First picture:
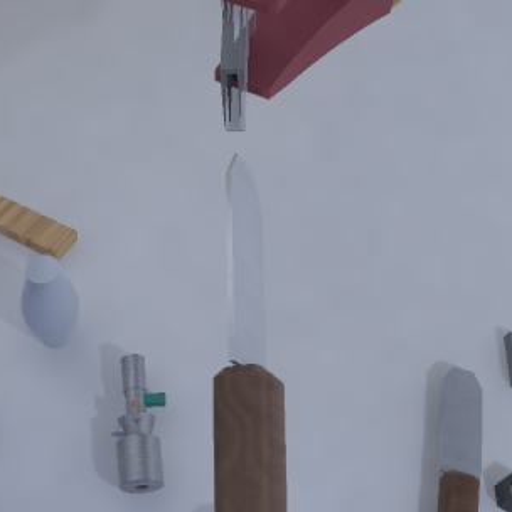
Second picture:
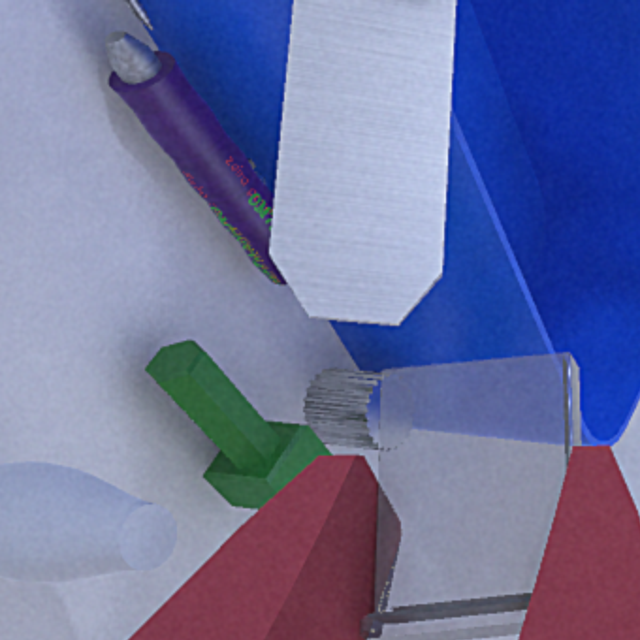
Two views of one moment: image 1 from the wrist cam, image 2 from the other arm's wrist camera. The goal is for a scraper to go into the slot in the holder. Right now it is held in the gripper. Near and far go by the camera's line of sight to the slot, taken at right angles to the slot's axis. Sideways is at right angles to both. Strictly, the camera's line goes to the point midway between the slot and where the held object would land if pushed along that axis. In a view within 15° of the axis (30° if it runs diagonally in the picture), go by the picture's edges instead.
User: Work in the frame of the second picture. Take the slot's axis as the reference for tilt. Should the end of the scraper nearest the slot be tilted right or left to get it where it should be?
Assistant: right
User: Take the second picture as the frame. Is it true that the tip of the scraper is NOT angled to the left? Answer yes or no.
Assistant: no
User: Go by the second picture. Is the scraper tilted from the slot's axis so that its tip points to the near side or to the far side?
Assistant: far side
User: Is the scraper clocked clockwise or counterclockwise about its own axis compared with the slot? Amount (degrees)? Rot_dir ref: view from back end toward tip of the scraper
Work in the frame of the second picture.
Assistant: counterclockwise, 20°
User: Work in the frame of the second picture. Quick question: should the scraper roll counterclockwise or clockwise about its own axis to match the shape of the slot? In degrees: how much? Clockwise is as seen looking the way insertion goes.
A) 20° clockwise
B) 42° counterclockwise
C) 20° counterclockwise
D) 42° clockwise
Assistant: A
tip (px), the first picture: (244, 164)
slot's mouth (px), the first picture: (233, 103)
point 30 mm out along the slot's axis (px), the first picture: (228, 221)
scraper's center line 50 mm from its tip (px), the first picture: (249, 365)
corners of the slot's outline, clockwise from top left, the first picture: (226, 74), (237, 74), (239, 129), (229, 129)
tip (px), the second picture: (354, 321)
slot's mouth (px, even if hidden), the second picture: (482, 367)
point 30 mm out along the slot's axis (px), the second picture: (481, 169)
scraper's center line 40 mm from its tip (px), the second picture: (373, 54)
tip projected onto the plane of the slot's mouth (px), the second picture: (352, 371)
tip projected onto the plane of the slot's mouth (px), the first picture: (245, 140)
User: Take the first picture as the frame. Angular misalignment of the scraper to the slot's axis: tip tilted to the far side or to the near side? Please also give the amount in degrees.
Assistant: far side, 3°
